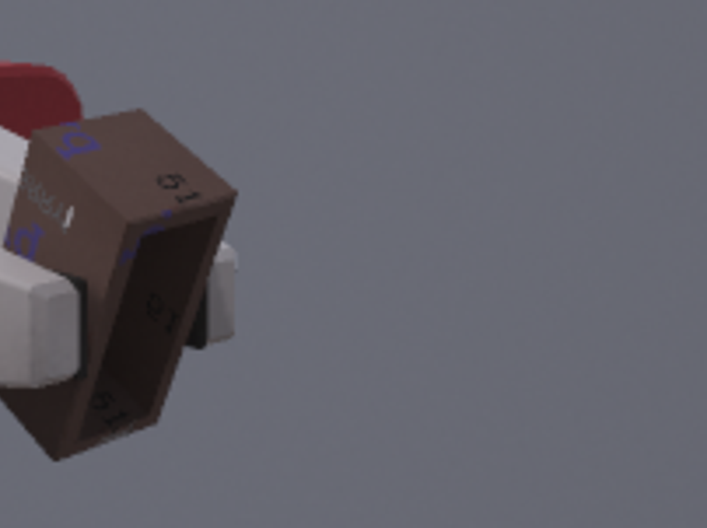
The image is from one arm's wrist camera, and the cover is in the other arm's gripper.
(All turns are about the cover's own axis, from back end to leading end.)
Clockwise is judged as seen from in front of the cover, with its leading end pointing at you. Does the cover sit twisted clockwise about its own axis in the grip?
no
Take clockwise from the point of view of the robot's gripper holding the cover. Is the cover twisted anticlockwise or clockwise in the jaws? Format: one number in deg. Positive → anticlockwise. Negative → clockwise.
-6
